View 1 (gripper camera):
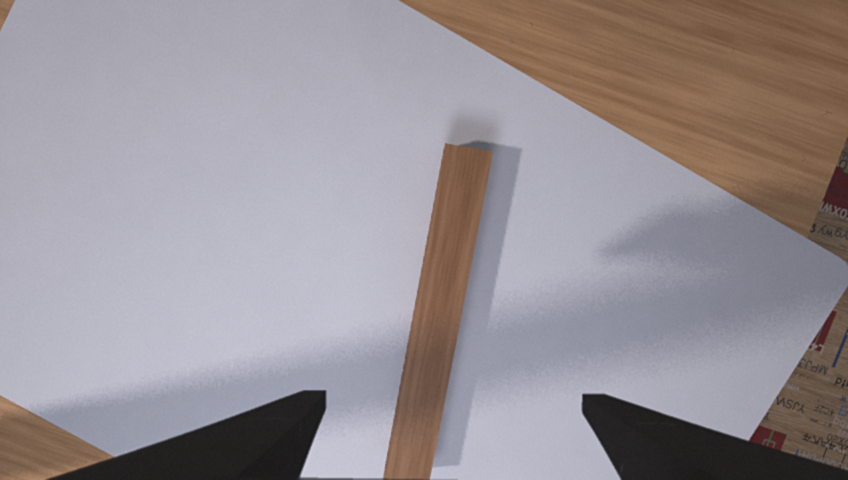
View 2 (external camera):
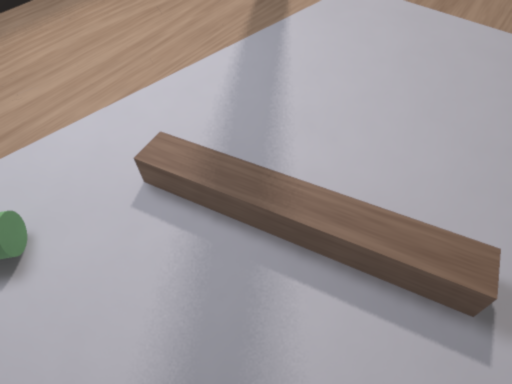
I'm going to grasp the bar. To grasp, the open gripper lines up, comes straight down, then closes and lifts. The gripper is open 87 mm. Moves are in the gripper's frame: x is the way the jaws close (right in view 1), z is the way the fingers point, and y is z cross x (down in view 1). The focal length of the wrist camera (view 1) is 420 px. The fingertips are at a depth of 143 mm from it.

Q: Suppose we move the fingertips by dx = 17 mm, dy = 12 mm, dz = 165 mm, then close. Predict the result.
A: It's held firmly, and lifts cleanly.
